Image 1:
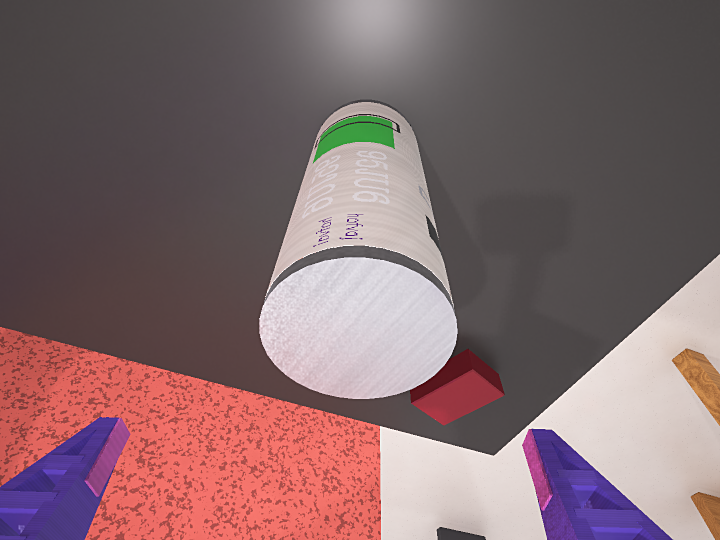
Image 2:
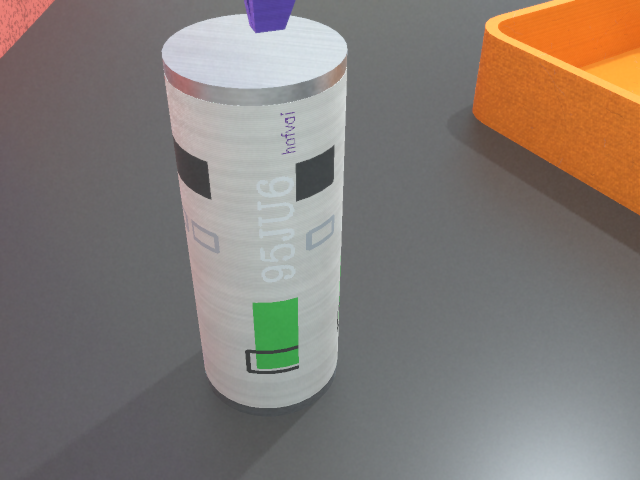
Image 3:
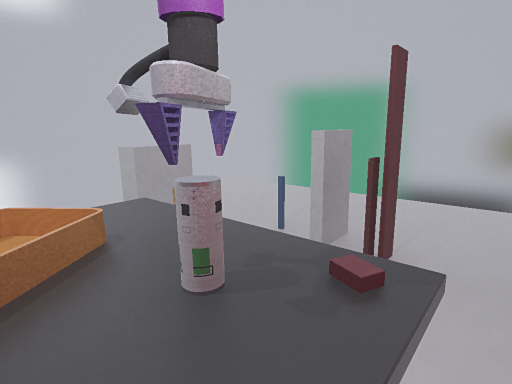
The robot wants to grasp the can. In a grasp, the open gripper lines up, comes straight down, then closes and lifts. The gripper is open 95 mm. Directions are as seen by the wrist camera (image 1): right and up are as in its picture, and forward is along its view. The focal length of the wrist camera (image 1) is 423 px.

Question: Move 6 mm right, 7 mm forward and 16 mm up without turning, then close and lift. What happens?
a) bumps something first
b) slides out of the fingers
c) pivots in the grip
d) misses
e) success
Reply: d

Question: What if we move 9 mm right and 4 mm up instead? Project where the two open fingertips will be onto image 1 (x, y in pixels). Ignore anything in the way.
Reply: (165, 408) and (565, 418)

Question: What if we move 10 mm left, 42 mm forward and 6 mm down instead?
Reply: (165, 398) and (447, 405)

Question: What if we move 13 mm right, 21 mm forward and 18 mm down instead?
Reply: (212, 462) and (542, 471)

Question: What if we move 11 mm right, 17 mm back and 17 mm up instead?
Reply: (134, 375) and (618, 387)
